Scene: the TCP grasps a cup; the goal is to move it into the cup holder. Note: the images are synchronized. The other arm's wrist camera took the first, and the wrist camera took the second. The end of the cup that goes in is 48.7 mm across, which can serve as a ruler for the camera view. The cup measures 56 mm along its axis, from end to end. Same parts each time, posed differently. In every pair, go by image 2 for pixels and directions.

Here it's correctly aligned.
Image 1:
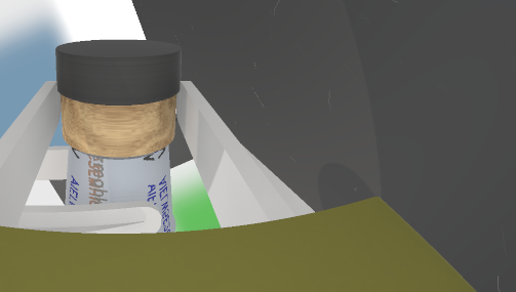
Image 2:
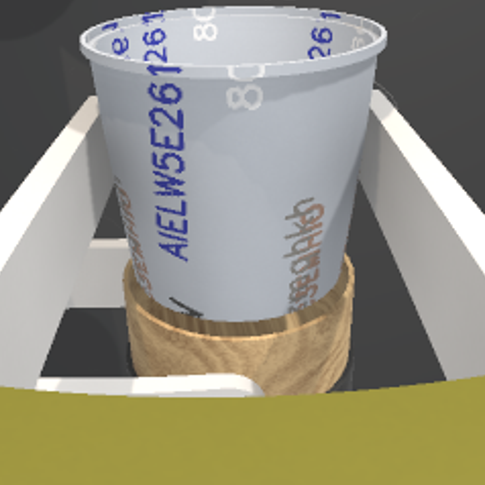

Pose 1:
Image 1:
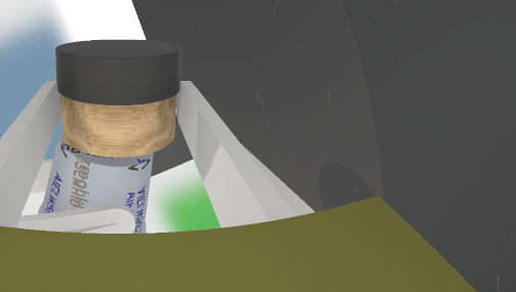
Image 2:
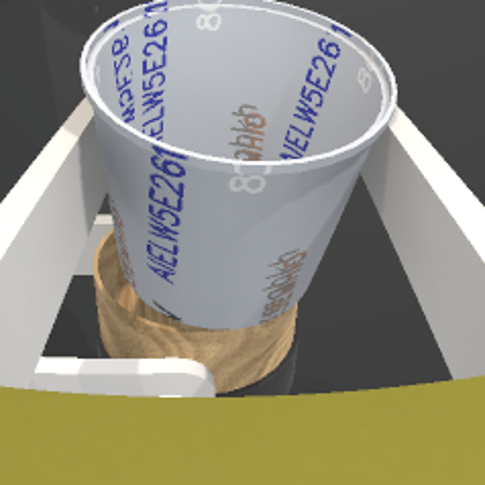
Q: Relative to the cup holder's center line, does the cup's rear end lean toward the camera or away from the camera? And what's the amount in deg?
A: Toward, 9.4 degrees

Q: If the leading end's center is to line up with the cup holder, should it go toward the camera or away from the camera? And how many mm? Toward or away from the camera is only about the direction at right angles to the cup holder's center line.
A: Away, 5.4 mm

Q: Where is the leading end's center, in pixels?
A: (217, 251)

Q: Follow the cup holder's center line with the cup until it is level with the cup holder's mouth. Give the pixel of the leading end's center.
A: (216, 273)

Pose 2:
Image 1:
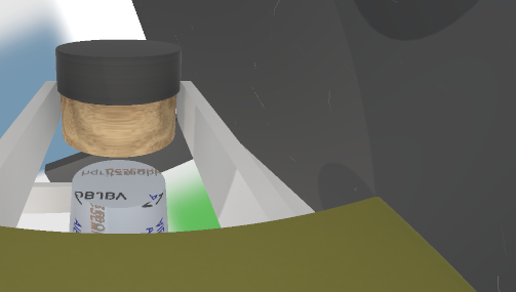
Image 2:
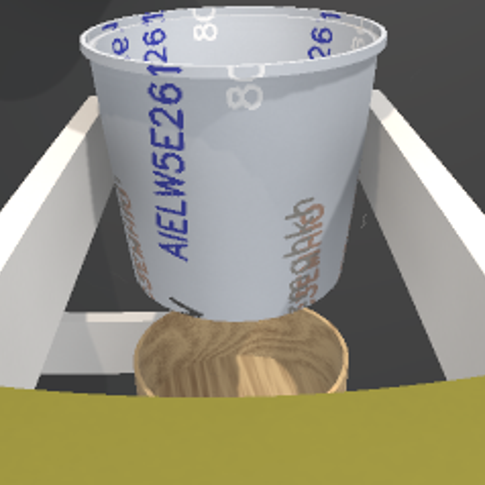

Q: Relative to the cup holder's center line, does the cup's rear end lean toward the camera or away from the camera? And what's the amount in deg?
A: 0.0 degrees

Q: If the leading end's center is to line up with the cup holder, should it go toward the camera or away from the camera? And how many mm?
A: Toward, 0.1 mm

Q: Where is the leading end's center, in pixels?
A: (238, 261)

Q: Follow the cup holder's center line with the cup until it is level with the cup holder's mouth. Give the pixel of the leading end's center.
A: (240, 353)

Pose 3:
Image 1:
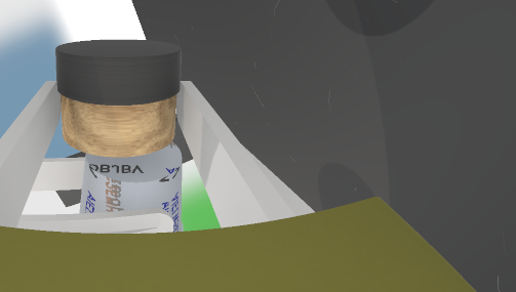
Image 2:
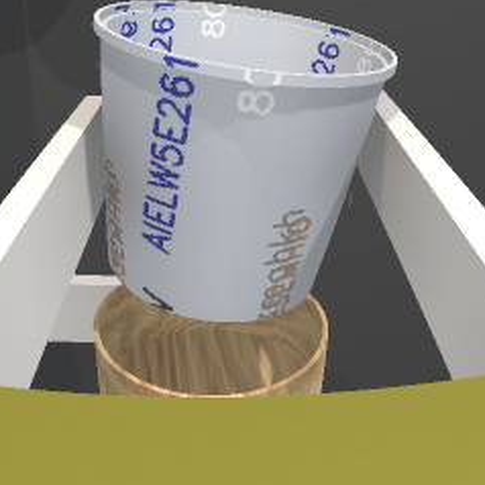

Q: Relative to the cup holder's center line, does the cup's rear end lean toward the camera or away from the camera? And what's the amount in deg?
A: Toward, 0.4 degrees

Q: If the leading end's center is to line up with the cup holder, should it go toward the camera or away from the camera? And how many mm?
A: Toward, 7.8 mm

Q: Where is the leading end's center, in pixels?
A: (211, 260)

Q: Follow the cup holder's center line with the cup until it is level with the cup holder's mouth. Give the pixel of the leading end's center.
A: (211, 302)
